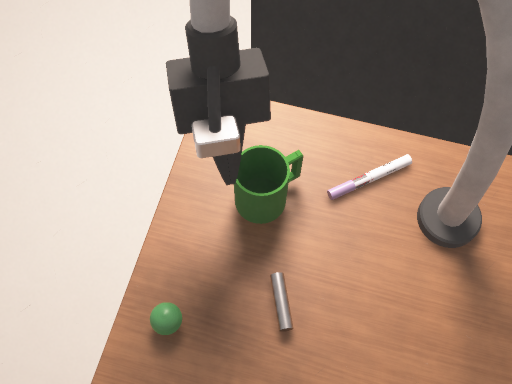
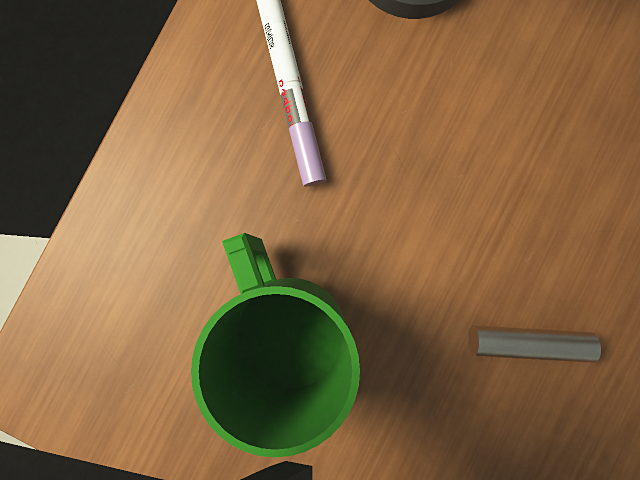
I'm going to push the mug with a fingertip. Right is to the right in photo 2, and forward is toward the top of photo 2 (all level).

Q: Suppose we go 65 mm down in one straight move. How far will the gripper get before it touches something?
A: About 6 mm
